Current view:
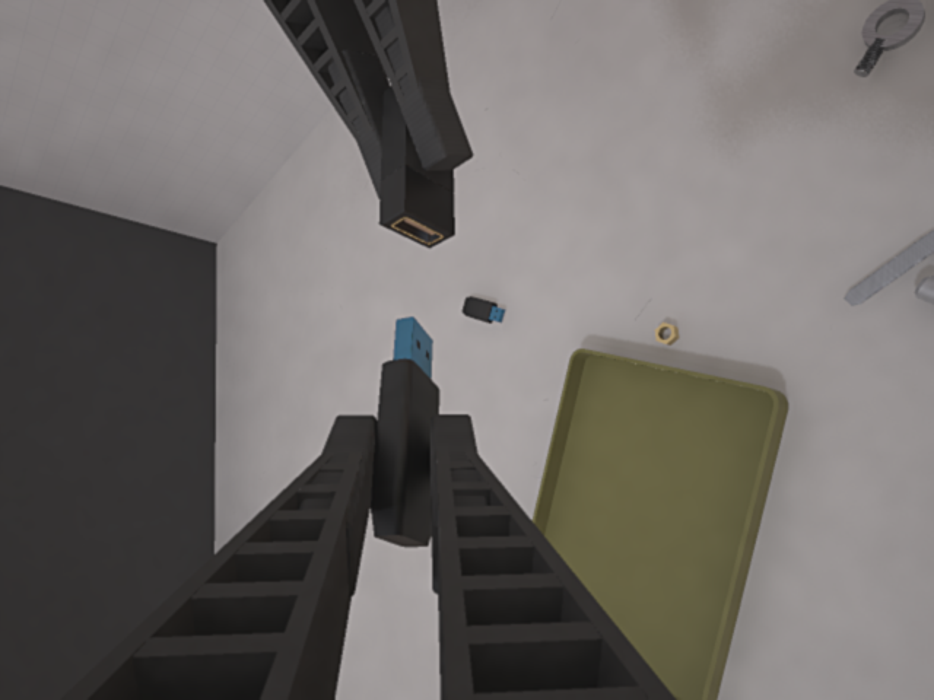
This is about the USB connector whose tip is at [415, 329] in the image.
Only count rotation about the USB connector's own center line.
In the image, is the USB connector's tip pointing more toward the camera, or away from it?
away
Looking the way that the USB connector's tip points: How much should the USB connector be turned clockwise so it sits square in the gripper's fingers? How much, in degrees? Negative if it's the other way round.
22
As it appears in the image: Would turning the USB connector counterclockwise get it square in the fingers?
no
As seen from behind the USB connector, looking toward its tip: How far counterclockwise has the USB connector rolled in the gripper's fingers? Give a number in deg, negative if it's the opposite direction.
22
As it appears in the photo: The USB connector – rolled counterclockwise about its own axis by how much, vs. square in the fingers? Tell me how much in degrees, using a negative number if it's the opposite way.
22
